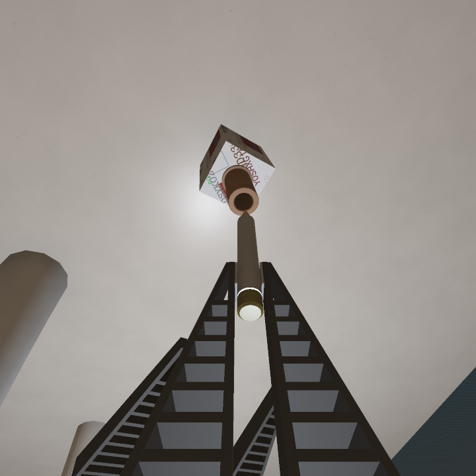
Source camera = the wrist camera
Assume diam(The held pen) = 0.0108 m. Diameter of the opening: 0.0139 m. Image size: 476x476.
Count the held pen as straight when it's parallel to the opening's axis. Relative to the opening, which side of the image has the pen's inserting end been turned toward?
Right
